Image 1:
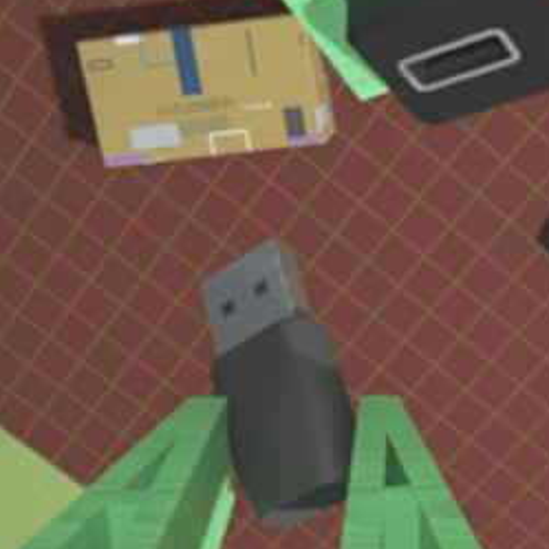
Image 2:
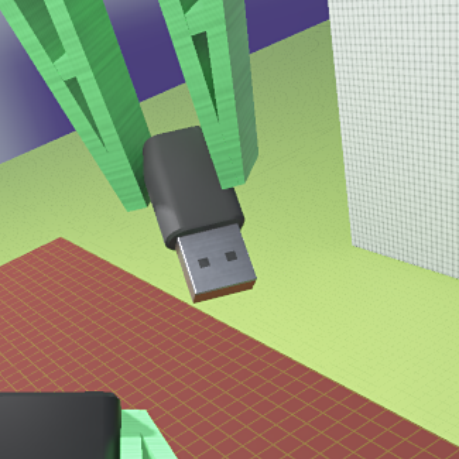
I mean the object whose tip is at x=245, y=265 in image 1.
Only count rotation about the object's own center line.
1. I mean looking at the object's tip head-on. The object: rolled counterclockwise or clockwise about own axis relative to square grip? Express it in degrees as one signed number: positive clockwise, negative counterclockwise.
31.9
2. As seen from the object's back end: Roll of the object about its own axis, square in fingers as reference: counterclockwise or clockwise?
counterclockwise
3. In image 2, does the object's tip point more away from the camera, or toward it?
toward
